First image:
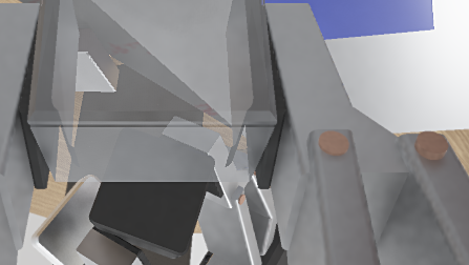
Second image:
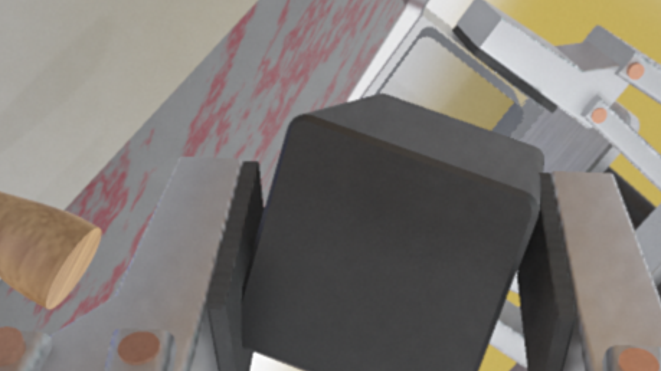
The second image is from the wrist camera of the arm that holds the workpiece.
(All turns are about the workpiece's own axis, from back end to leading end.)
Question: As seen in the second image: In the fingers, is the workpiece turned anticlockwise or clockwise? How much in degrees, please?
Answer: 16° clockwise
